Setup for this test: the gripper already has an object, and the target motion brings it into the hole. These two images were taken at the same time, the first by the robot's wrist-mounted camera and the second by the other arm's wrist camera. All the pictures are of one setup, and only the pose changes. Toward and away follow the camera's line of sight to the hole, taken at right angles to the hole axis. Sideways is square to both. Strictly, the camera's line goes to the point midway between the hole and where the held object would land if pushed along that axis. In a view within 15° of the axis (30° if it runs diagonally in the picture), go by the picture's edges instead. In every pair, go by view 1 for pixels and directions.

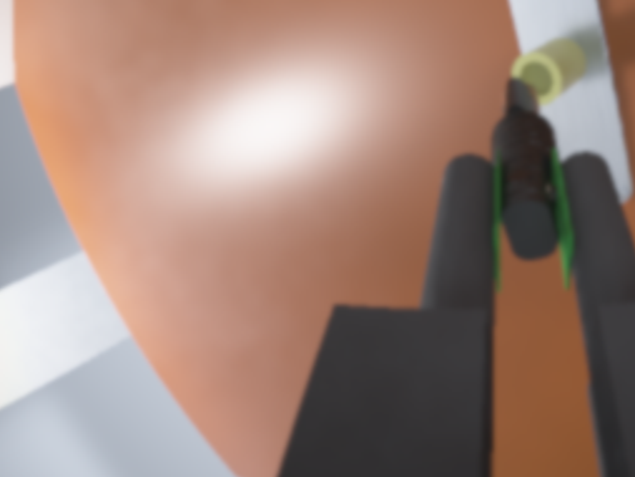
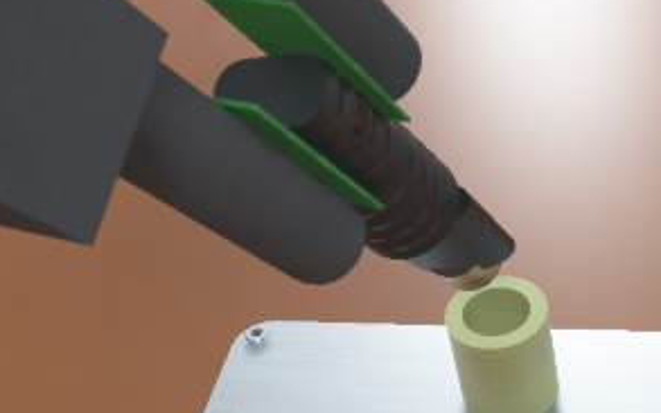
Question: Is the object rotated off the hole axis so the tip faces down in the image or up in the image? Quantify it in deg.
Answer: 20 deg up

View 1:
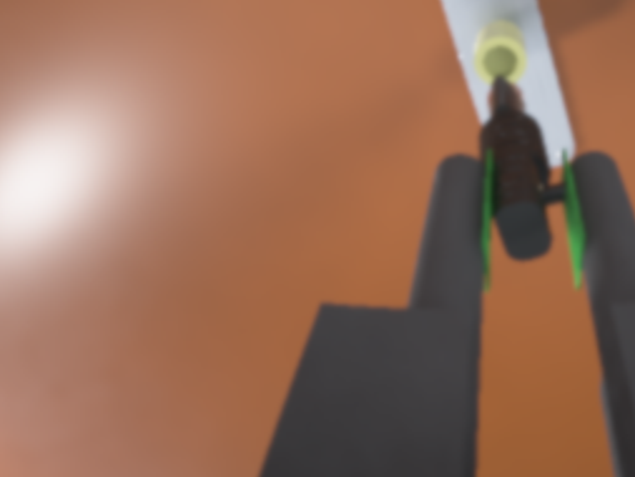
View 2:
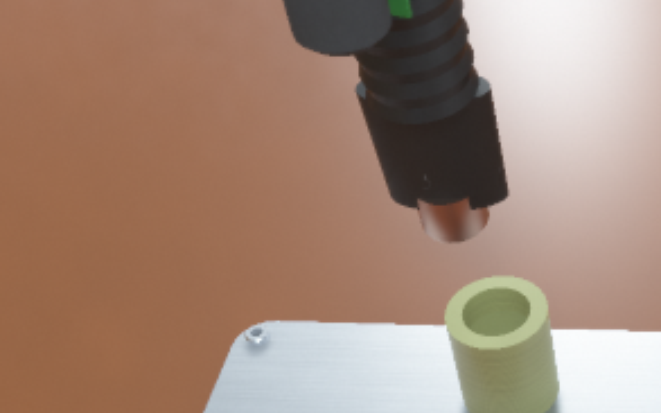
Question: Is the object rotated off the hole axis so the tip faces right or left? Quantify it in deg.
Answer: 3 deg left

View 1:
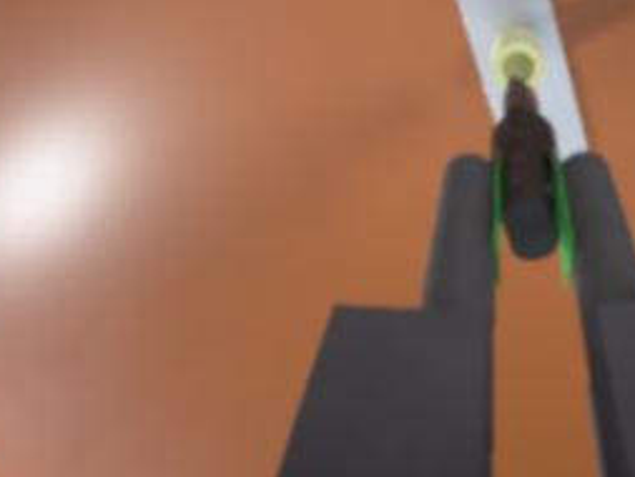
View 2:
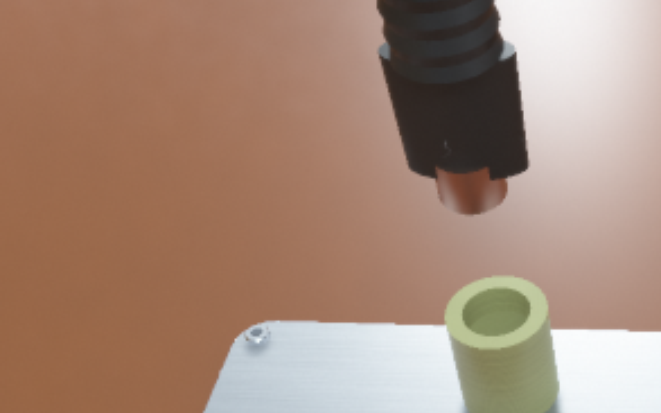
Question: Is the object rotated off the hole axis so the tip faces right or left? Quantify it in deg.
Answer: 0 deg

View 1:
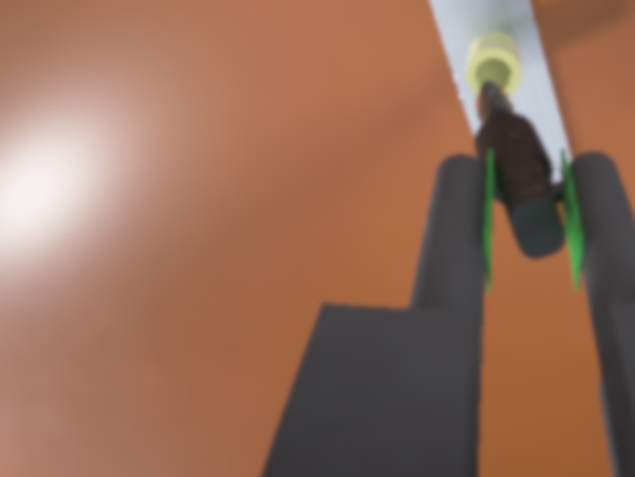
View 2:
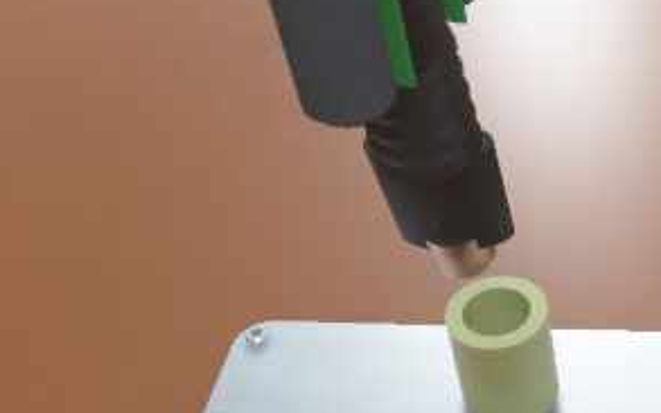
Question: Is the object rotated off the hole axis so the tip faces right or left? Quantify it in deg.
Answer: 9 deg left
